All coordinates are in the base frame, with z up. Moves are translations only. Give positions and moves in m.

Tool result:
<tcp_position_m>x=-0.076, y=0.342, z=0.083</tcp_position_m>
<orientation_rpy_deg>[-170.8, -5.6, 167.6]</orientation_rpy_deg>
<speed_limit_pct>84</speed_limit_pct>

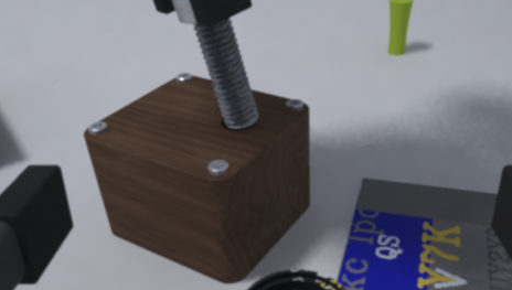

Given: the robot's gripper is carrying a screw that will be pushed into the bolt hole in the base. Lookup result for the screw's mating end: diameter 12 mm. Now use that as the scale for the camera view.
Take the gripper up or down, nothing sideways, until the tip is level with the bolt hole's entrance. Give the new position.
x=-0.076, y=0.342, z=0.082
